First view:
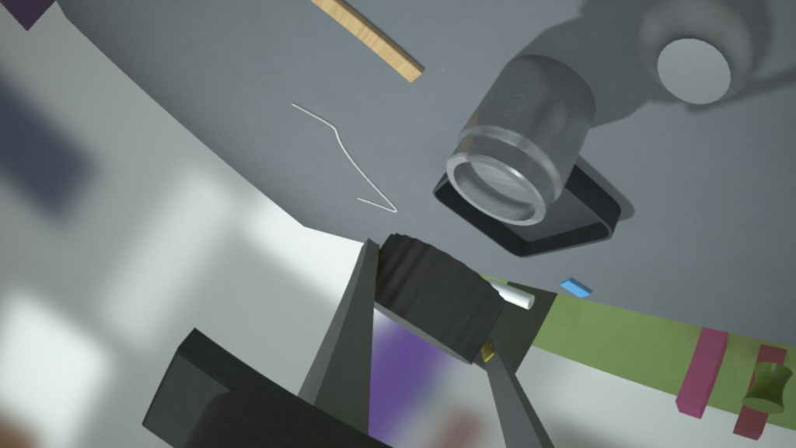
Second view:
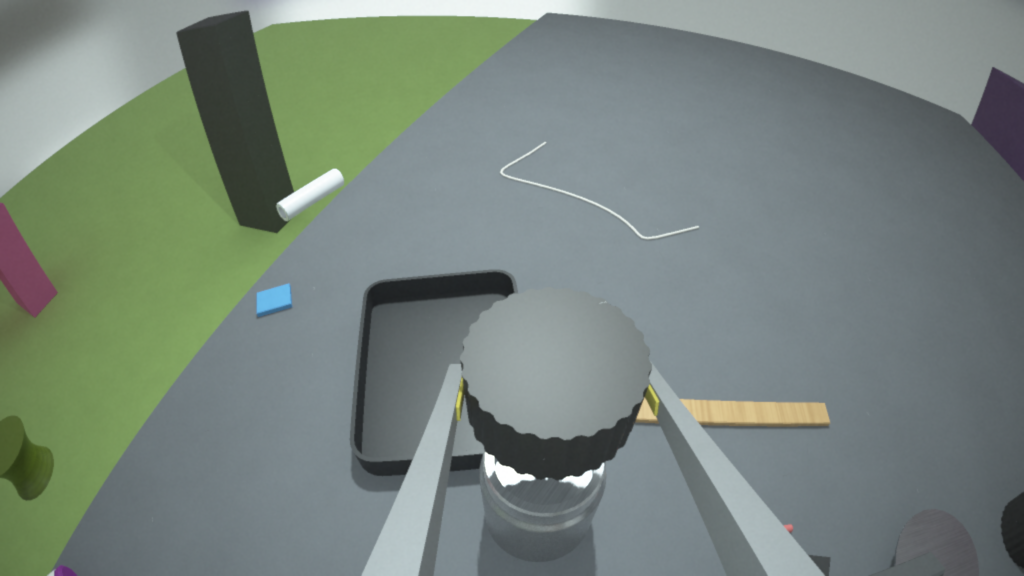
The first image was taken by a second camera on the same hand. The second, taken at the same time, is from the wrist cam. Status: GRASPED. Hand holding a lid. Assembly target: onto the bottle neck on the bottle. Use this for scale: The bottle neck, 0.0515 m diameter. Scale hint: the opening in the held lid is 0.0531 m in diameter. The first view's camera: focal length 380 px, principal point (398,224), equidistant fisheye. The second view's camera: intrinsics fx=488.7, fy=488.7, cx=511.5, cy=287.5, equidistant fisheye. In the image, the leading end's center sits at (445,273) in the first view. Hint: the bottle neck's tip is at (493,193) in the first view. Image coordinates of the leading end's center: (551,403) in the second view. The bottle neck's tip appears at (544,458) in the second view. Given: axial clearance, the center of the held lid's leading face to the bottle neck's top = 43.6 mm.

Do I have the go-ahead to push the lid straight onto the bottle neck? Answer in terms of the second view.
Yes. It's lined up and straight, so push it straight on.
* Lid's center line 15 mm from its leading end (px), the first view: (427,303)
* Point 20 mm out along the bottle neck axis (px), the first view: (472,228)
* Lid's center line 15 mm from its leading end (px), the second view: (554,378)
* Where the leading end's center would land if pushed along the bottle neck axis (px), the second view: (545,459)
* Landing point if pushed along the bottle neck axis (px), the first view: (493,192)
